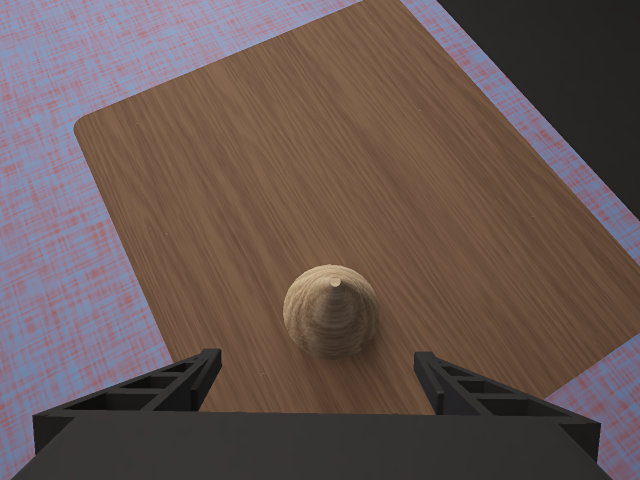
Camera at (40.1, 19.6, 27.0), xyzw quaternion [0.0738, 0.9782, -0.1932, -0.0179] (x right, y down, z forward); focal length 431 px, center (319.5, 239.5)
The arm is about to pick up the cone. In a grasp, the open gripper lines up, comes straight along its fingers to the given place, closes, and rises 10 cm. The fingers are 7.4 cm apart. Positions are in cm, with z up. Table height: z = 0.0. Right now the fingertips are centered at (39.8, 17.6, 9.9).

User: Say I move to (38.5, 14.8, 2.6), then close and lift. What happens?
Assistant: It slips out of the fingers as they lift.

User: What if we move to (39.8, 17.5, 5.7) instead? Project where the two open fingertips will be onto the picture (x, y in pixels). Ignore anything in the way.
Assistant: (239, 367) and (395, 370)

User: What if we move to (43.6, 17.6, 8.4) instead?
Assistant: (135, 377) and (315, 379)

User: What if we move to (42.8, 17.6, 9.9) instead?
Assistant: (143, 370) and (337, 373)

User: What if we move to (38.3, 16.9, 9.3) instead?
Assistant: (260, 336) and (441, 339)

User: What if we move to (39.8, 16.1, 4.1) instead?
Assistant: (242, 344) and (384, 346)

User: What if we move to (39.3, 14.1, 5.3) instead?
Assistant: (244, 299) and (388, 301)

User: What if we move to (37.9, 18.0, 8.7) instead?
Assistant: (273, 365) and (454, 368)

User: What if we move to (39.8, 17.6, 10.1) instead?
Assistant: (220, 357) and (414, 360)
